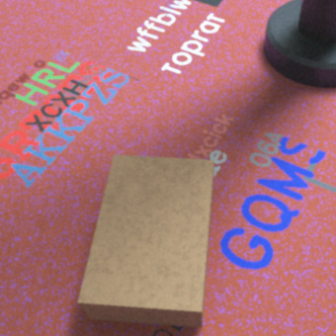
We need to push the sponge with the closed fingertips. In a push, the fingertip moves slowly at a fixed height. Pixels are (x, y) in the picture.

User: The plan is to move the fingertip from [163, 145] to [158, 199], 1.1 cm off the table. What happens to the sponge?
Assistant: It slides along with almost no turn.
